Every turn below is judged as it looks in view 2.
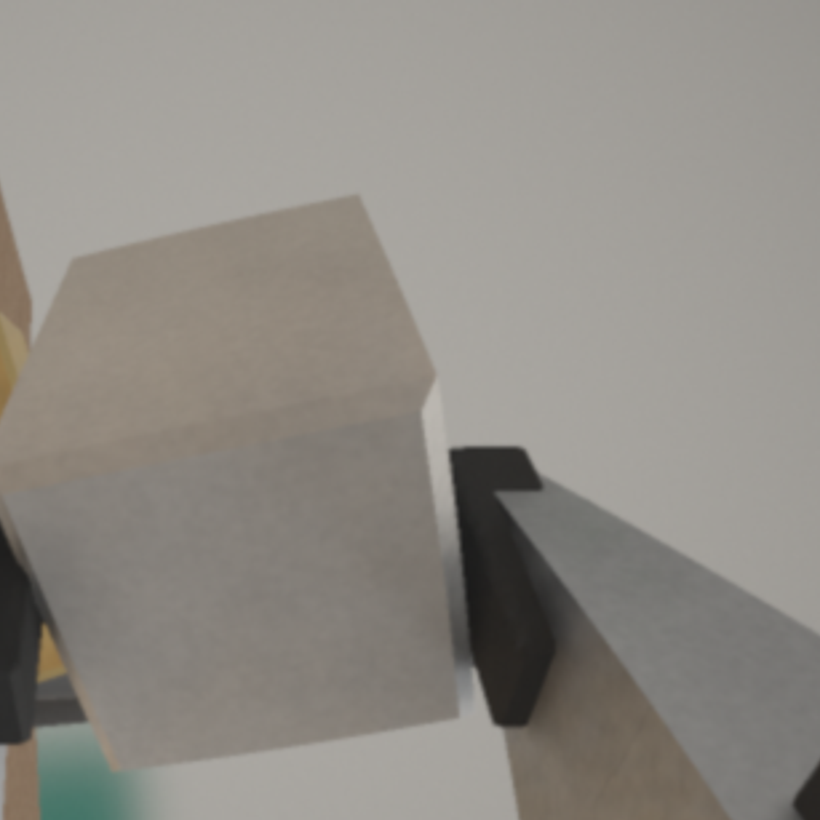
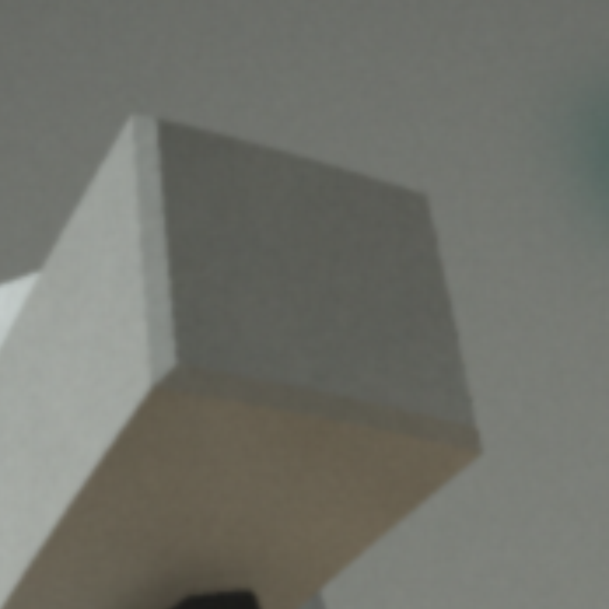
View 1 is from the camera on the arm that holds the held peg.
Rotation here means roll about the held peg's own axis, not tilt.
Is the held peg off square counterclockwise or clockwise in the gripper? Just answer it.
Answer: Clockwise
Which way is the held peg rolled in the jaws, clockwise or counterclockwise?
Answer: Clockwise
